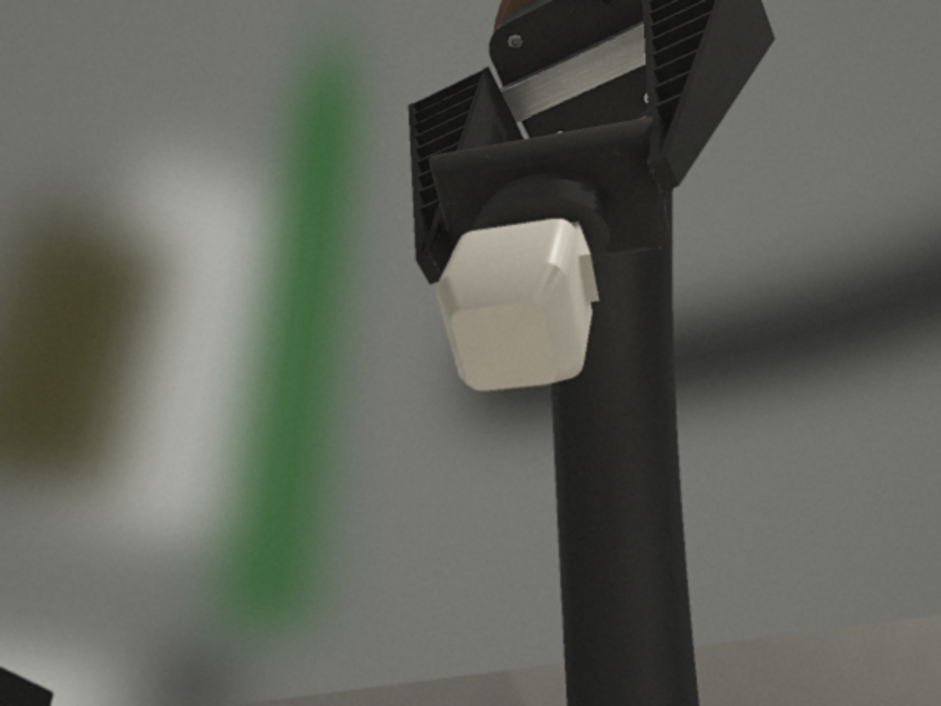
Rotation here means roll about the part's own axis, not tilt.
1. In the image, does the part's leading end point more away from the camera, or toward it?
Toward
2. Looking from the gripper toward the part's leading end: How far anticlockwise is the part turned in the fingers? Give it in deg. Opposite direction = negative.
14
